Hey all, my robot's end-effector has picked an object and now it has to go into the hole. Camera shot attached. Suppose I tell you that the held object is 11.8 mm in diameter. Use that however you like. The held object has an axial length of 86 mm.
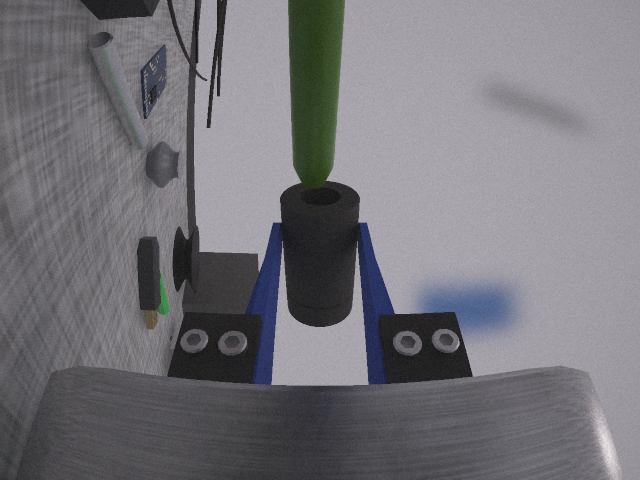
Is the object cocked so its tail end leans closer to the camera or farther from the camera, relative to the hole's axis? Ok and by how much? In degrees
Closer, 21°
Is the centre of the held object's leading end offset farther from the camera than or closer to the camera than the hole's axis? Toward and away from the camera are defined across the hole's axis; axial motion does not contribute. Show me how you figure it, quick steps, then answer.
Leading end at x=313, y=180, hole at x=319, y=196
Gap along the axis ≈ 5.7 mm
Pushed straight in, it lands at x=313, y=197
Its miss has a component of 1.5 px closer to the camera
Scale that way ≈ 1.42 px/mm
Offset = 1.5 / 1.42 = 1.1 mm
Answer: Closer
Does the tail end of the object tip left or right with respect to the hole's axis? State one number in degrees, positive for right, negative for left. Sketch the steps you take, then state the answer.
Leading end at x=313, y=180
50 mm back along its center line: x=316, y=16
If it were straight, that would be at x=312, y=8
The difference has a component of 4.6 px right
At about 4.27 px/mm, that's 4.6 / 4.27 = 1.1 mm
Its tail end leans asin(1.1 / 50) = 1° that way, so its leading end points left
Answer: 1
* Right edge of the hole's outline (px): x=340, y=195
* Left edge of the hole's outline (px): x=299, y=196
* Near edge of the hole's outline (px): x=320, y=205
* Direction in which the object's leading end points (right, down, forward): [-0.03, 0.58, 0.81]
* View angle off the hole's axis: 64°
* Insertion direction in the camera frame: [0.00, 0.84, 0.55]
